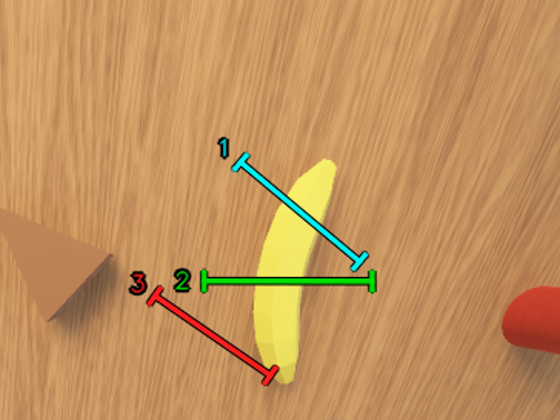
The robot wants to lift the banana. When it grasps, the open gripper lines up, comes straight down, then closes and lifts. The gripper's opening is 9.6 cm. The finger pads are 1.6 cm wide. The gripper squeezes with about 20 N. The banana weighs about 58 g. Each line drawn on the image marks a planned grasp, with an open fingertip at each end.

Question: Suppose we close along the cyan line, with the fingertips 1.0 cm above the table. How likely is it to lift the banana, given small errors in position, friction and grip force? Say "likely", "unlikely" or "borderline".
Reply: likely
